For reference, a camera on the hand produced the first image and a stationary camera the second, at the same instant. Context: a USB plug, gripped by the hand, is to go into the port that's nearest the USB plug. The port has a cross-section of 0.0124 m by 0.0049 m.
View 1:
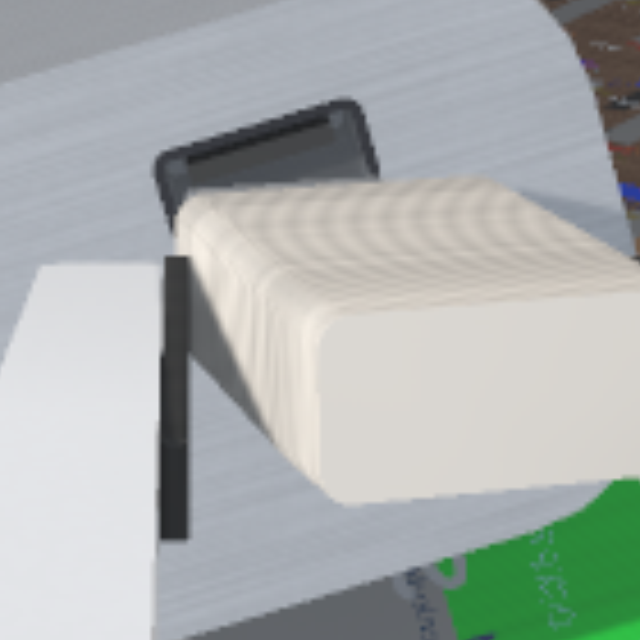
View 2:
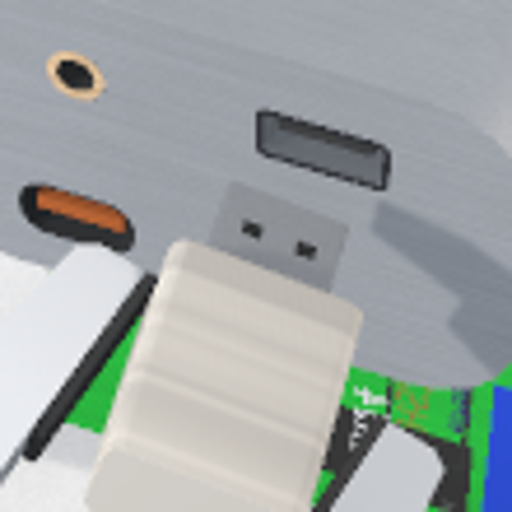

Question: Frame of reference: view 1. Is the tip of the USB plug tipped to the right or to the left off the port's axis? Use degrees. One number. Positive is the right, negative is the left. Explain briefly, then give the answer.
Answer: Tip at (283, 219)
30 mm back along its center line: (441, 341)
If it were straight, that would be at (349, 411)
The difference has a component of 109.9 px to the right
At about 20.2 px/mm, that's 109.9 / 20.2 = 5.4 mm
Its rear end leans asin(5.4 / 30) = 10° that way, so its tip points to the left
Answer: -10
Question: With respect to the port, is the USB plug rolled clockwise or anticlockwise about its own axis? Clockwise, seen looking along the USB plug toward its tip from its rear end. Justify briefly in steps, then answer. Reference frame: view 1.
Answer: Across its tip, its midline runs from (282, 181) to (283, 256)
Matched to the port, that would run from (272, 184) to (293, 254)
So it's rolled about 16° clockwise
Answer: Clockwise
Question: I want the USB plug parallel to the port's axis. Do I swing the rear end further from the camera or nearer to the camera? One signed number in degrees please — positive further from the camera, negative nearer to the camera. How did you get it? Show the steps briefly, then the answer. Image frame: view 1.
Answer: Tip at (283, 219)
30 mm back along its center line: (441, 341)
If it were straight, that would be at (349, 411)
The difference has a component of 30.8 px nearer to the camera
At about 19.01 px/mm, that's 30.8 / 19.01 = 1.6 mm
Its rear end leans asin(1.6 / 30) = 3° that way, so its tip points further from the camera
Answer: 3
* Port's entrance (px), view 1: (266, 170)
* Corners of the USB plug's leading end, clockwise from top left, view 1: (184, 188), (378, 175), (379, 248), (186, 263)
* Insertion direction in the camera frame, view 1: [-0.08, -0.18, 0.98]
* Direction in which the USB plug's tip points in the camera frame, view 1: [-0.23, -0.06, 0.97]
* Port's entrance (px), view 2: (322, 150)
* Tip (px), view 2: (283, 216)
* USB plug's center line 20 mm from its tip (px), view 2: (239, 359)
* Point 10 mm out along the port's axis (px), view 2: (283, 218)
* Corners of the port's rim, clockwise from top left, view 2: (263, 114), (383, 150), (381, 186), (262, 150)
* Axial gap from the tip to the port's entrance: 9.9 mm
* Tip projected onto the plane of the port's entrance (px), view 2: (322, 149)
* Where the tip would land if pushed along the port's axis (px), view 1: (266, 169)
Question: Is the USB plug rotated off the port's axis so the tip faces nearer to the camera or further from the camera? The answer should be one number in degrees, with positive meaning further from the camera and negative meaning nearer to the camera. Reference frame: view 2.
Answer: 7
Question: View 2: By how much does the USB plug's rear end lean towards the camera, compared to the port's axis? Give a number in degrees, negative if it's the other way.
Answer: 7
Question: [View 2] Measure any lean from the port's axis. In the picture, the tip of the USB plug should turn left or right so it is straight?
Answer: right
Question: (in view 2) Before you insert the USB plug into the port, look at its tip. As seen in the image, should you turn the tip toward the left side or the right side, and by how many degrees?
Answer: The right side, 9 degrees
